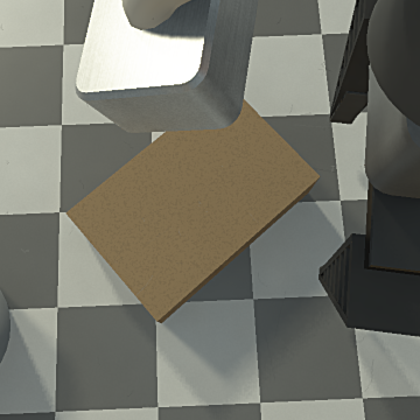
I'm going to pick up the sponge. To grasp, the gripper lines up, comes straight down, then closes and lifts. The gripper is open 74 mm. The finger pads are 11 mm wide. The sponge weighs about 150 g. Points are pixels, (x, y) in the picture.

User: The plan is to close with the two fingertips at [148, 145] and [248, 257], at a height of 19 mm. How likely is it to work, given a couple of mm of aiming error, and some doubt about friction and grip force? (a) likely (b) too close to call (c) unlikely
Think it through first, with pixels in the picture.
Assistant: Way in: clear.
The fingers overlap it by 9 mm from their tips.
Width at the pads: 64 mm
Once gripped, the pads press on it head-on.
Weight: about 150 g
Center of mass: [194, 202], 1 mm horizontally from the middle of where it's gripped
The pads can hold that.
Answer: a
